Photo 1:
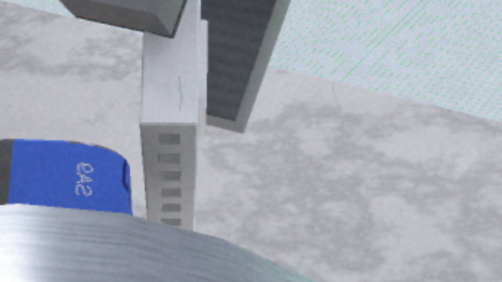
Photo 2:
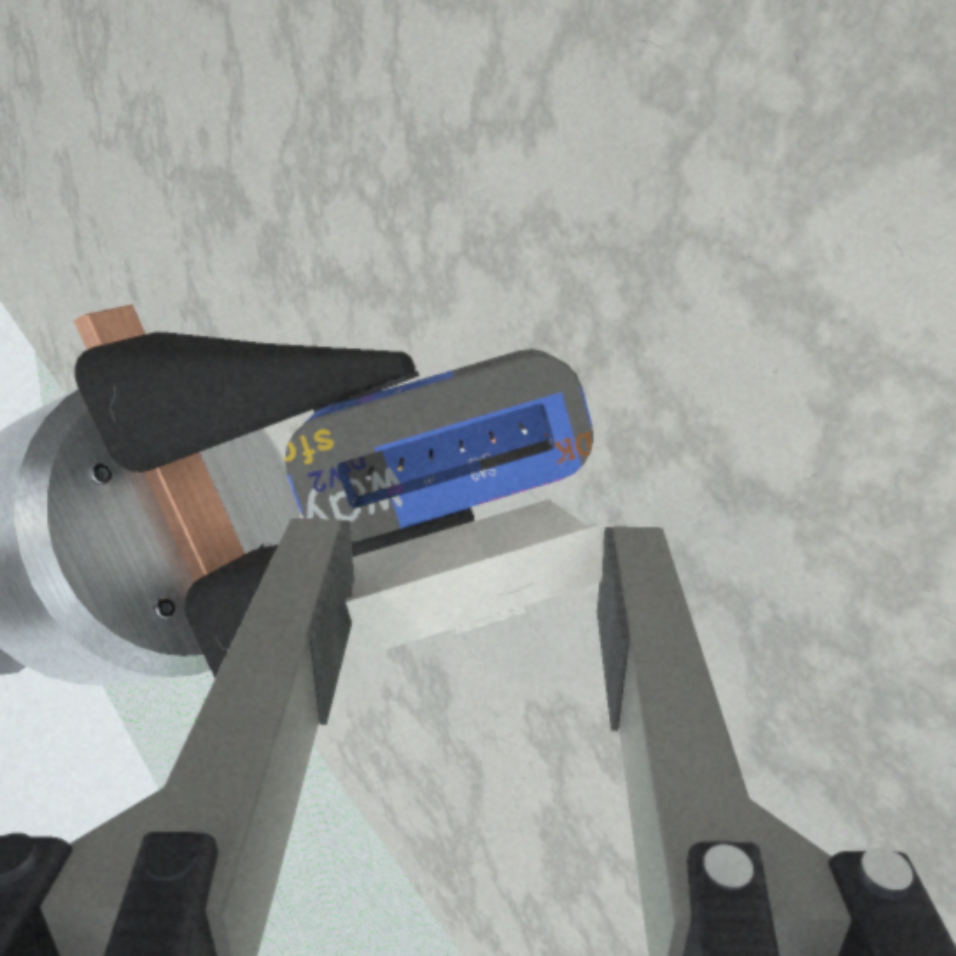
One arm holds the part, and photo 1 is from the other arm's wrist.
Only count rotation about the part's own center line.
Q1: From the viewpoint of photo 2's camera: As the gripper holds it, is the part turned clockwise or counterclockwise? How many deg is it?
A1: 16° counterclockwise

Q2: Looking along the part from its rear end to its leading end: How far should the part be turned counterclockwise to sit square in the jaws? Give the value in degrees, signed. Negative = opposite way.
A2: -16

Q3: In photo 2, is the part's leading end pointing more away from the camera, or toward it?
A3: away

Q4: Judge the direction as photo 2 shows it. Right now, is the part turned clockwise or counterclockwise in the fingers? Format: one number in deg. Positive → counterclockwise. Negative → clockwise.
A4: 16

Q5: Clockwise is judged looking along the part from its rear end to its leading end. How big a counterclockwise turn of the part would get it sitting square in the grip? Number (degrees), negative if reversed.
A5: -16
